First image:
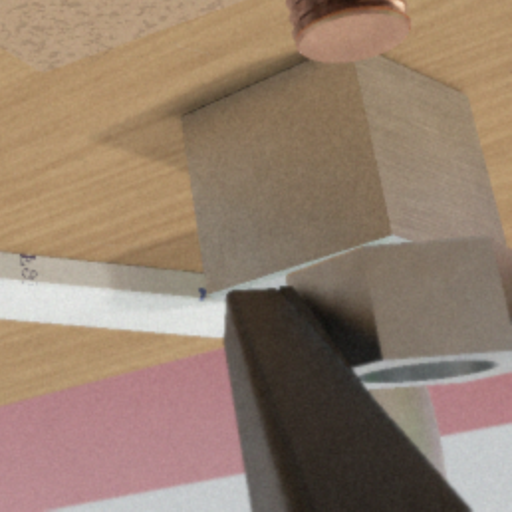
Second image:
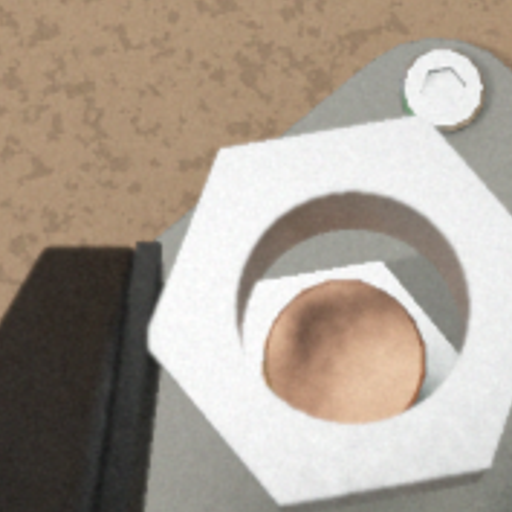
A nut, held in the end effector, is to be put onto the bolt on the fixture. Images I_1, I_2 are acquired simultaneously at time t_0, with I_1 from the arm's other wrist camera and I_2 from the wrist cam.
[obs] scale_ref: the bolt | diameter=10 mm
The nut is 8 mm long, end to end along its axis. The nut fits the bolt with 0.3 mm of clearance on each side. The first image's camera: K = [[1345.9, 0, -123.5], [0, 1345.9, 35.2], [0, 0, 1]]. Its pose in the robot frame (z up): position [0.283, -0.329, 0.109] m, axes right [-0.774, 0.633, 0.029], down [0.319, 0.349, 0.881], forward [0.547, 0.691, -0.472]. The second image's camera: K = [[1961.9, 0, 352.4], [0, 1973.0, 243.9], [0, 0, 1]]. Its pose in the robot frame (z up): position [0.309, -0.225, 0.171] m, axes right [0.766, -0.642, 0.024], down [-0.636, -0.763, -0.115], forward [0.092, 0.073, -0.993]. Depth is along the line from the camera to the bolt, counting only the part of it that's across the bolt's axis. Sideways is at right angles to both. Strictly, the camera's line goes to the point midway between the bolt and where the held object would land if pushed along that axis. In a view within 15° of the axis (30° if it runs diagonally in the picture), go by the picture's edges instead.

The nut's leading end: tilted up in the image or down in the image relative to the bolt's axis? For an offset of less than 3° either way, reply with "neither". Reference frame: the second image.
down

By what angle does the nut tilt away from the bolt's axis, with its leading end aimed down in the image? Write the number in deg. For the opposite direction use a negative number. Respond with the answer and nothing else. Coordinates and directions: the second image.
5.2
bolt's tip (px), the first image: (353, 39)
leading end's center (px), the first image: (403, 263)
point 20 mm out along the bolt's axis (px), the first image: (402, 260)
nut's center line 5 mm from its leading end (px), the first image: (416, 326)
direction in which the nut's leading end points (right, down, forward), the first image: [-0.05, -0.92, 0.39]
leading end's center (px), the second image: (352, 336)
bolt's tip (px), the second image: (344, 360)
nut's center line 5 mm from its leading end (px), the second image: (352, 319)
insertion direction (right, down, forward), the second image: [-0.02, 0.11, 0.99]
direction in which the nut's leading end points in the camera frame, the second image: [0.00, 0.20, 0.98]
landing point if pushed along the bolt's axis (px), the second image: (344, 360)
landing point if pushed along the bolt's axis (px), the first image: (353, 39)
